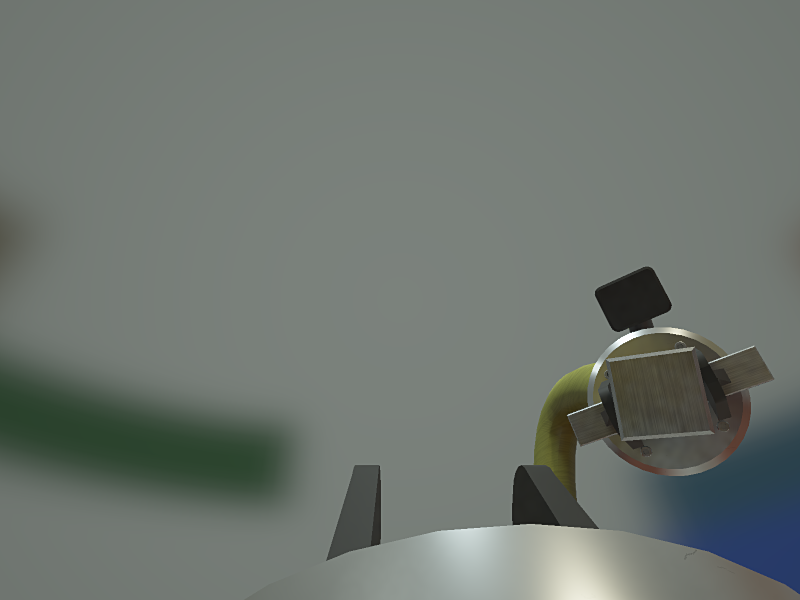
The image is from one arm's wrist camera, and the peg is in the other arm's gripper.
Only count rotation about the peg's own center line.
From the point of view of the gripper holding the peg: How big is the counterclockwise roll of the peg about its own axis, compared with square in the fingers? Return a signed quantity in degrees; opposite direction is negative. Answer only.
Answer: 14.3

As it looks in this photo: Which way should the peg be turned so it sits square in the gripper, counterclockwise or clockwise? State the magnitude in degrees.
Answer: 14.3° counterclockwise

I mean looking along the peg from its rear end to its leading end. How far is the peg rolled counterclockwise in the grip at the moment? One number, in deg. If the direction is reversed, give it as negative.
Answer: 14.3
